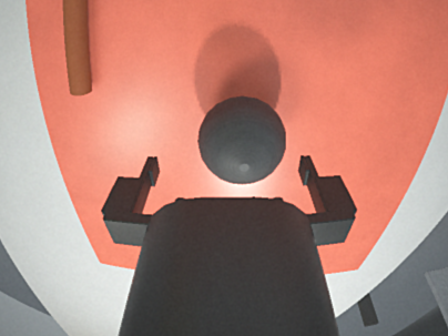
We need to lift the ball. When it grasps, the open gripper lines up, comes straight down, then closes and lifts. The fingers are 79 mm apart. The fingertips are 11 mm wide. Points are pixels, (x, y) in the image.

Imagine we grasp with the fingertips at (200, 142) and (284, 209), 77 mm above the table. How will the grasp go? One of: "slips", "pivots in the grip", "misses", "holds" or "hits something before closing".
misses
